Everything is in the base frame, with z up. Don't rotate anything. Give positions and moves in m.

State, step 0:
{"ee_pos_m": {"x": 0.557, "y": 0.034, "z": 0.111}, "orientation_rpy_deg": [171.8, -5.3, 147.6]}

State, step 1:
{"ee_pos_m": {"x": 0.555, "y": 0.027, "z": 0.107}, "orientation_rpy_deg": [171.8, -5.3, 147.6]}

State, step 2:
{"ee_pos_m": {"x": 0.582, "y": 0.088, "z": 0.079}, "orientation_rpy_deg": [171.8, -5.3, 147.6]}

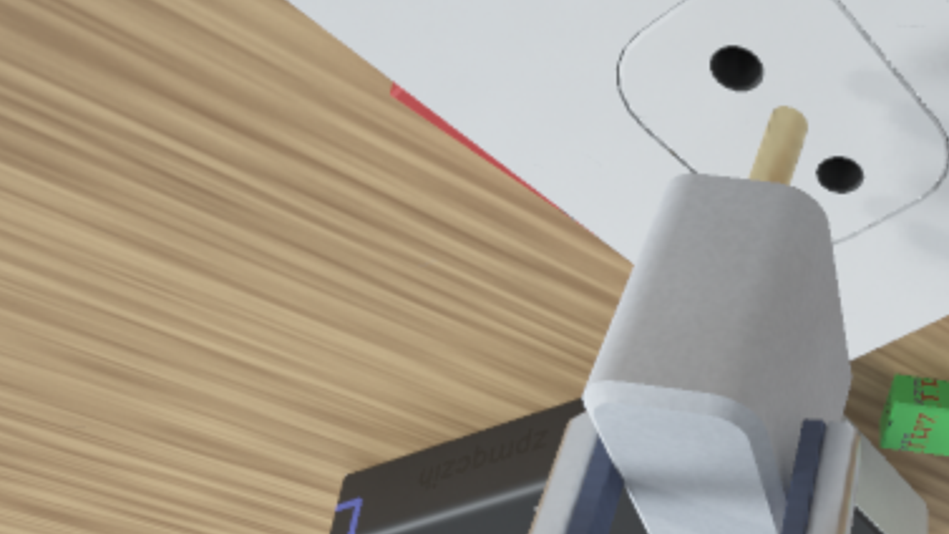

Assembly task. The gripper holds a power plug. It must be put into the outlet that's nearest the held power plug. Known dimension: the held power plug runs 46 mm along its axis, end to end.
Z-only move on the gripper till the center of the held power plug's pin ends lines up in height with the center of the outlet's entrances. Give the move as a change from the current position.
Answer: {"x": 0.000, "y": 0.000, "z": -0.009}
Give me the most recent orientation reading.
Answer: [171.8, -5.3, 147.6]
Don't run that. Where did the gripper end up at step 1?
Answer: {"x": 0.555, "y": 0.027, "z": 0.107}
